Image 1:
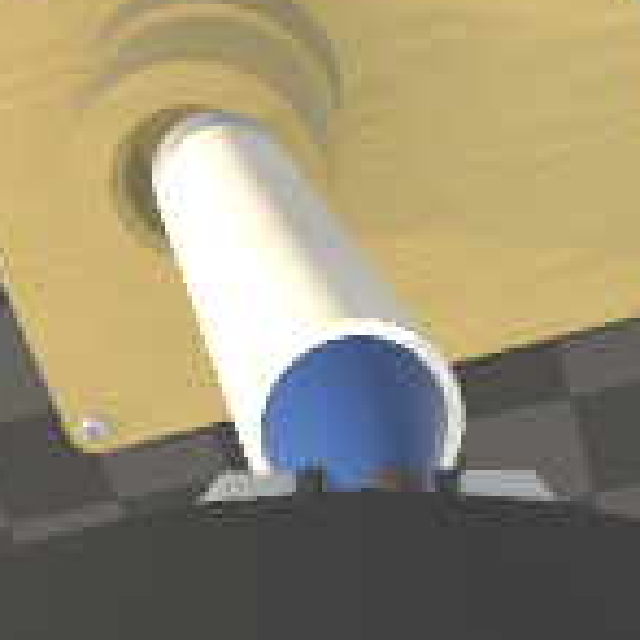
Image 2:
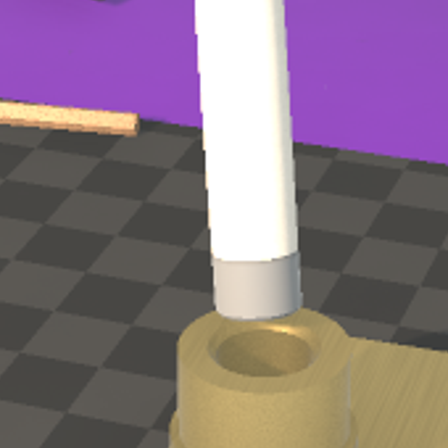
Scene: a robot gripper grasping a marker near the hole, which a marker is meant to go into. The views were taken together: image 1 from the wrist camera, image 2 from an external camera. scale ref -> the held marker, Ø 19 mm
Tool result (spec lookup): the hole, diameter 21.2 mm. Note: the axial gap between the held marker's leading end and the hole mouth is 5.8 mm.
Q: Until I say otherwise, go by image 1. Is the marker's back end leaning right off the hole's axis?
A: yes
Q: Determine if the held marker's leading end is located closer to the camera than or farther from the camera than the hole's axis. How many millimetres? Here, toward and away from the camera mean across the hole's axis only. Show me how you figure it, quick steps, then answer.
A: Image 1: leading end at (218, 175), hole at (195, 186)
Image 2: leading end at (259, 310), hole at (264, 346)
Let g be the gap along the axis, d the offset away from image 1's camera, and s the offset to the right in image 1
s ≈ 3.0 mm
In image 1 it looks -2.3 mm out along the axis: 0.39 g + 0.92 d - 0.01 s = -2.3
In image 2 it looks 7.9 mm out along the axis: 0.85 g - 0.38 d + 0.36 s = 7.9
Solving: g = 5.8 mm, d = -4.9 mm
Answer: 4.9 mm closer
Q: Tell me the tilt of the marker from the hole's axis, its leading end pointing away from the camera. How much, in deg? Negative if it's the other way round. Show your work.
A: Leading end at (218, 175)
50 mm back along its center line: (261, 254)
If it were straight, that would be at (188, 335)
The difference has a component of 88.1 px closer to the camera
At about 7.56 px/mm, that's 88.1 / 7.56 = 11.7 mm
Its back end leans asin(11.7 / 50) = 14° that way, so its leading end points farther from the camera
Answer: 14
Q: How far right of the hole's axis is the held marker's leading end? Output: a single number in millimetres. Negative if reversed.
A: 3.0
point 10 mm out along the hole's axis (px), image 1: (189, 213)
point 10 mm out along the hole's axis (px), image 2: (264, 307)
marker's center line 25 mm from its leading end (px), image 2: (251, 200)
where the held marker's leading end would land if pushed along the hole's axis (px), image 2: (258, 333)
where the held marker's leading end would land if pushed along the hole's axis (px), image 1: (221, 160)
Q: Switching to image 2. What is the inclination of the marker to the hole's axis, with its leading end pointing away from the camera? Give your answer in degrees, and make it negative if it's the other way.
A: -15
